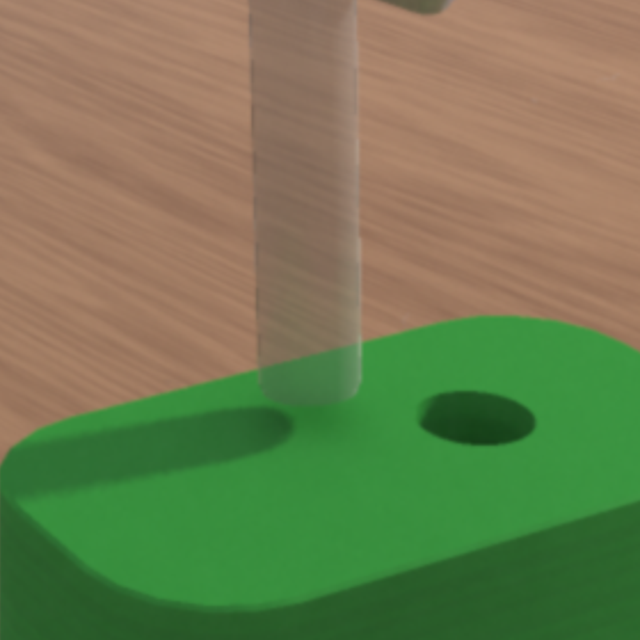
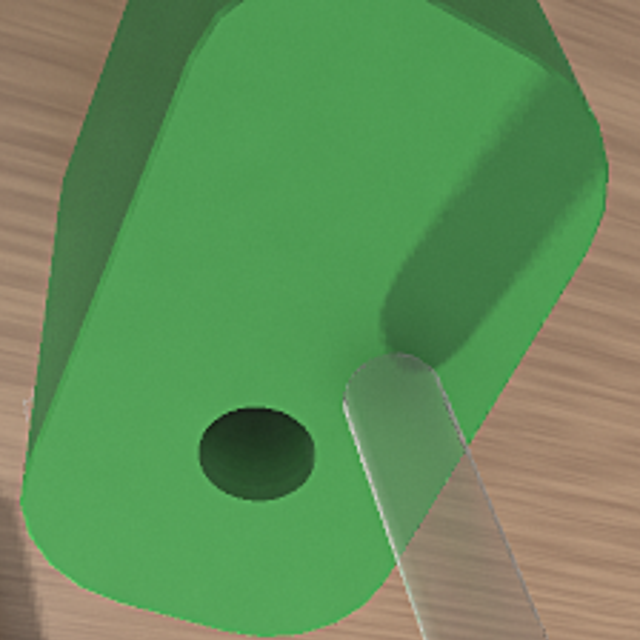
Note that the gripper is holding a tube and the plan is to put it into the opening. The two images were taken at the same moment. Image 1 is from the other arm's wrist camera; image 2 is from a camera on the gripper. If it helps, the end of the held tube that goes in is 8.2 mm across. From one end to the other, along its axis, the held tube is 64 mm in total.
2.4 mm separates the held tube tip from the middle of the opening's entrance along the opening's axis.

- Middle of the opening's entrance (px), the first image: (474, 417)
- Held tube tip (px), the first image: (309, 391)
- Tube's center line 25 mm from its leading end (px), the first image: (303, 85)
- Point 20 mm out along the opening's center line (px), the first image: (497, 187)
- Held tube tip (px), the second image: (390, 390)
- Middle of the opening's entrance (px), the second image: (257, 455)
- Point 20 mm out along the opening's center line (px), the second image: (267, 611)
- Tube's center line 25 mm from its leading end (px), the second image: (473, 608)
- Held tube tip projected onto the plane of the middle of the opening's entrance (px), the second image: (387, 374)
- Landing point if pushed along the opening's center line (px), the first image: (307, 417)
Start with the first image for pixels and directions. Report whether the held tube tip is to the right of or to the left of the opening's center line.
Left
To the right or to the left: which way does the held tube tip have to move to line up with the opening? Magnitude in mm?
Right, 13 mm
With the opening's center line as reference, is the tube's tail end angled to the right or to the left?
Left
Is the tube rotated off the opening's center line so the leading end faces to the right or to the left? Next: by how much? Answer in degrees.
Right, 5 deg
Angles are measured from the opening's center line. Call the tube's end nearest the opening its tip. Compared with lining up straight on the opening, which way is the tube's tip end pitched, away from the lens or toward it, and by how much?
Toward the lens, 8°
